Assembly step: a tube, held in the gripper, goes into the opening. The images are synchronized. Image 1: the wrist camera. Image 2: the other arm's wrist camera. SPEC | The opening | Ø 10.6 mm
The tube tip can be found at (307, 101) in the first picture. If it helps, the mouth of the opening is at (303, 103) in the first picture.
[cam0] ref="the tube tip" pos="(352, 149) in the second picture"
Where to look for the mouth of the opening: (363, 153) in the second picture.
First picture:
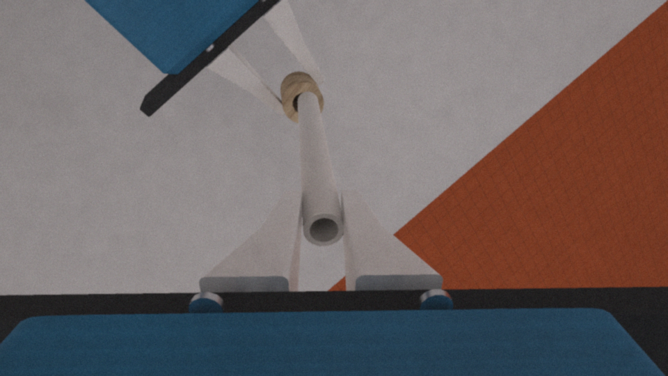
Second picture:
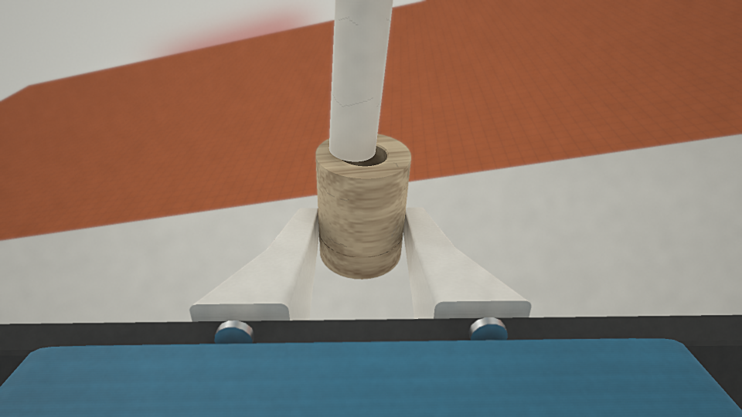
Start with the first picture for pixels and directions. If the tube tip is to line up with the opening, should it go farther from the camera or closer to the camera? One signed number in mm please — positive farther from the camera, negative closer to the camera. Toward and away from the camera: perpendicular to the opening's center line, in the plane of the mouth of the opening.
0.4
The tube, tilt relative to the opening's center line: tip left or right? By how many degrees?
Right, 4°
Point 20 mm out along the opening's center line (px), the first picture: (306, 115)
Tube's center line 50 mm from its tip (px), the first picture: (312, 137)
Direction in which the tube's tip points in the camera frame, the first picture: [-0.09, -0.47, 0.88]
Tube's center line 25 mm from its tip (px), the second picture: (361, 32)
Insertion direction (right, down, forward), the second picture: [-0.04, 0.81, 0.59]
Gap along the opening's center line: 0.6 mm
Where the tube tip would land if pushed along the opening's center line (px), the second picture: (352, 152)
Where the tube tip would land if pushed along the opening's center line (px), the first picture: (307, 101)
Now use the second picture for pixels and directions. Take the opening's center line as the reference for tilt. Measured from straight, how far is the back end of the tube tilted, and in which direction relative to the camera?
2°, toward the camera
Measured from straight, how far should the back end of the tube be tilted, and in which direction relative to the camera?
2°, away from the camera
